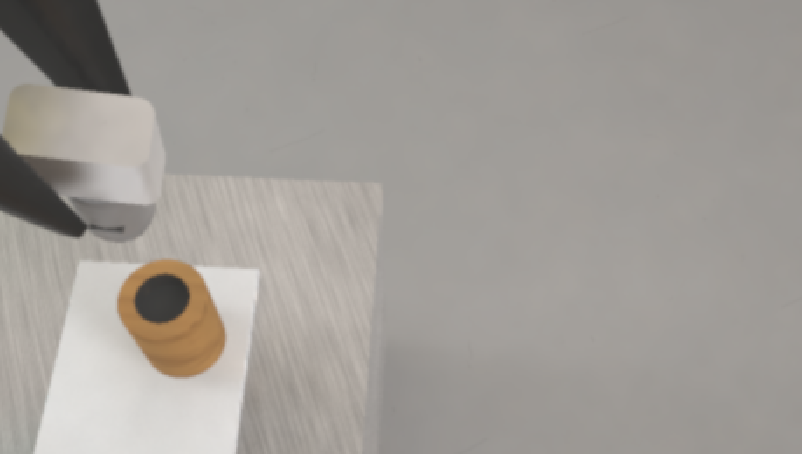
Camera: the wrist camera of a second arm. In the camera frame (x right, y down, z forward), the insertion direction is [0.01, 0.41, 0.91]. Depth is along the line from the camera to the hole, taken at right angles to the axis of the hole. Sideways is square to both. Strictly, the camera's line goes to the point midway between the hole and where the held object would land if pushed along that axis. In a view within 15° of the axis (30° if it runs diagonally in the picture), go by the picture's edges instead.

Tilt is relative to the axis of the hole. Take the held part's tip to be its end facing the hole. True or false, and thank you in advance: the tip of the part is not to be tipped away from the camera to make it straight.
True
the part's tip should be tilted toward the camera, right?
yes
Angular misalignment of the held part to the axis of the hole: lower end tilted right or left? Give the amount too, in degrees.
Left, 1°
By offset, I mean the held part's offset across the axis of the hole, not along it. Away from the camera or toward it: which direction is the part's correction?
Toward the camera.
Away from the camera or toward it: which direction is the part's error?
Away from the camera.
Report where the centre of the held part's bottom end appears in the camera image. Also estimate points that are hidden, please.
[121, 216]
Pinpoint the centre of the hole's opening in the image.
[162, 298]
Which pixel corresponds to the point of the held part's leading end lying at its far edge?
[109, 193]
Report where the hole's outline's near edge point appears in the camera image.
[173, 319]
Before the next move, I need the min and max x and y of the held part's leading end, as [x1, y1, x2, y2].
[93, 190, 149, 242]
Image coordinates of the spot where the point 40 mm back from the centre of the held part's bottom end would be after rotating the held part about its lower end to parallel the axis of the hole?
[56, 95]
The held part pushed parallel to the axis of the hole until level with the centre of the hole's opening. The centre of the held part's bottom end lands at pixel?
[161, 289]
